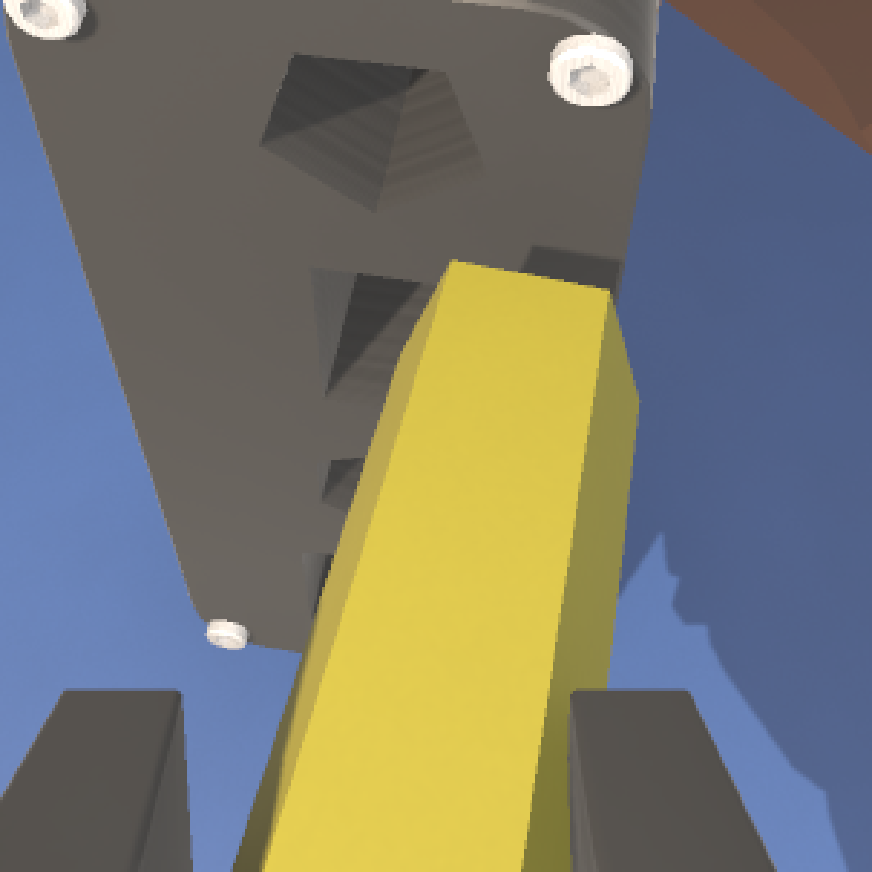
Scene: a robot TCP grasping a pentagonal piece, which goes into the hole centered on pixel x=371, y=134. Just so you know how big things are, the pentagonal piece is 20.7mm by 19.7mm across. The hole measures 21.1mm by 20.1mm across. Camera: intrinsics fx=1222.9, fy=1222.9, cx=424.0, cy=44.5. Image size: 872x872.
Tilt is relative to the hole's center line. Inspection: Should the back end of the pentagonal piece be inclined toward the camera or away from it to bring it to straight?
The back end should be inclined 8.9° away from the camera.
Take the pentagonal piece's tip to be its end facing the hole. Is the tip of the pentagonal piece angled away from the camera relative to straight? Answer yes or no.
yes
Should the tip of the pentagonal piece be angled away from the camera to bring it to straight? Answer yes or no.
no
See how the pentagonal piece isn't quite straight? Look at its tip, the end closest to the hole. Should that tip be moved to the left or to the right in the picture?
Left
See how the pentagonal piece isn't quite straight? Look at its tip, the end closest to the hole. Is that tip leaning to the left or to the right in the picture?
Right
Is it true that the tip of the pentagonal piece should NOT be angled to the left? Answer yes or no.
no
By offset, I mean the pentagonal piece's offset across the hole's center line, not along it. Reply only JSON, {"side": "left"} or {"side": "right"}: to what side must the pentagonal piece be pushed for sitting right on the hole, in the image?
{"side": "left"}
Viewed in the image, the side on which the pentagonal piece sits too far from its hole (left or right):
Right
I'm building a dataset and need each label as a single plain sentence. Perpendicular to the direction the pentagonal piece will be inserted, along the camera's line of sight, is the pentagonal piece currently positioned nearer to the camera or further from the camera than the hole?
It is positioned further from the camera.
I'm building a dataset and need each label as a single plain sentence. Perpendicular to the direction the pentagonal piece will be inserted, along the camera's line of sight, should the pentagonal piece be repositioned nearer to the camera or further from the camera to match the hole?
It should be repositioned nearer to the camera.
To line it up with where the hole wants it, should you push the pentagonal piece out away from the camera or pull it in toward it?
Pull in
